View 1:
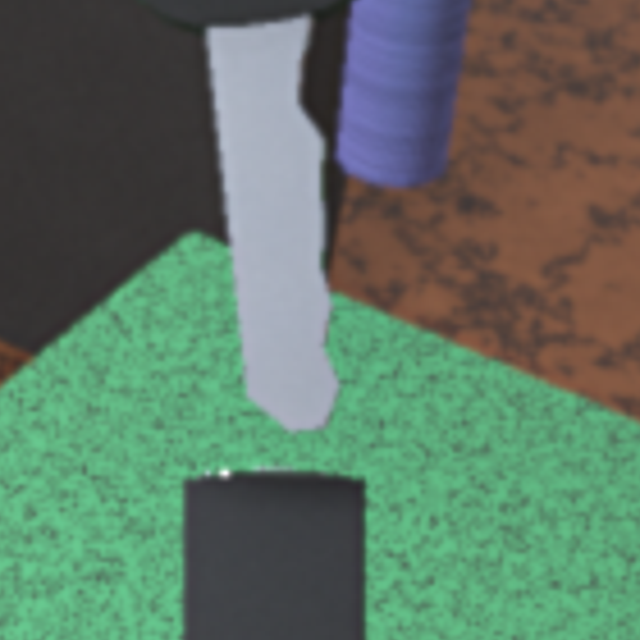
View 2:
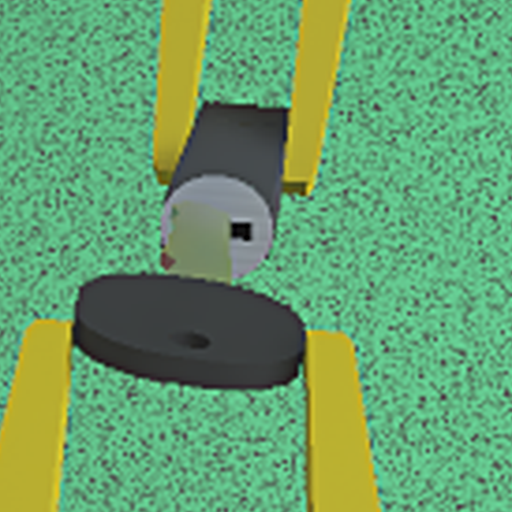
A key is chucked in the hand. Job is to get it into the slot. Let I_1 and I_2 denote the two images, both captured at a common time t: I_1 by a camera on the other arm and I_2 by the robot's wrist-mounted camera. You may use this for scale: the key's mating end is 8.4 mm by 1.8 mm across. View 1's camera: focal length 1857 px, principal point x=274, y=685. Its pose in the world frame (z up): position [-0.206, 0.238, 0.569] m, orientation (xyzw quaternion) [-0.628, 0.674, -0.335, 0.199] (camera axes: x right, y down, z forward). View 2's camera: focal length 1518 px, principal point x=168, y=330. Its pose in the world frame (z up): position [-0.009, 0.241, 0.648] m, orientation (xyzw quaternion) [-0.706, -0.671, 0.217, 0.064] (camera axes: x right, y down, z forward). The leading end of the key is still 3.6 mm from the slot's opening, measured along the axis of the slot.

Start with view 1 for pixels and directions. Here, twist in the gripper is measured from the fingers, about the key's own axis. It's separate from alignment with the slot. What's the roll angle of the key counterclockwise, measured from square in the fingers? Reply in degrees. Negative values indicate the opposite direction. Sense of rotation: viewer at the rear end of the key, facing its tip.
-6.6

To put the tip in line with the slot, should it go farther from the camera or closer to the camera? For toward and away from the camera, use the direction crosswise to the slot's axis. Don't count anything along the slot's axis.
Farther

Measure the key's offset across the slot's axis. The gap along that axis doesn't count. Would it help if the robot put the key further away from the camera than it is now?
Yes

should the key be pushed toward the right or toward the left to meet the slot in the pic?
toward the left

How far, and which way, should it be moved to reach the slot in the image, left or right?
2.6 mm left

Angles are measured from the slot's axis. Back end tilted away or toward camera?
toward

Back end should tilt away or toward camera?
away
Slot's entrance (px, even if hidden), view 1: x=274, y=486
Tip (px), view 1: x=308, y=430
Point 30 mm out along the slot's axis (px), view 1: x=274, y=108
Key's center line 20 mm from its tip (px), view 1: x=279, y=165
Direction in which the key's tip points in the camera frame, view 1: [0.11, 0.99, 0.04]
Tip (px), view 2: x=194, y=208
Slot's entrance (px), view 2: x=216, y=229
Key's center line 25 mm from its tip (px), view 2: x=191, y=273
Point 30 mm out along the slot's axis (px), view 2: x=185, y=332
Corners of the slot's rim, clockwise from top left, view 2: x=181, y=217, x=252, y=223, x=251, y=241, x=180, y=235
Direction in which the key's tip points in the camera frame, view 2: [0.03, -0.36, 0.93]
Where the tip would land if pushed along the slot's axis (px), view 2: x=197, y=198
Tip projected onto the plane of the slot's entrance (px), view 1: x=308, y=477

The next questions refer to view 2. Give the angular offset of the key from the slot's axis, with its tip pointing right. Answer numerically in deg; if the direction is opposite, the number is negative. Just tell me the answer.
-4.7

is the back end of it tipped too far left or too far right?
right
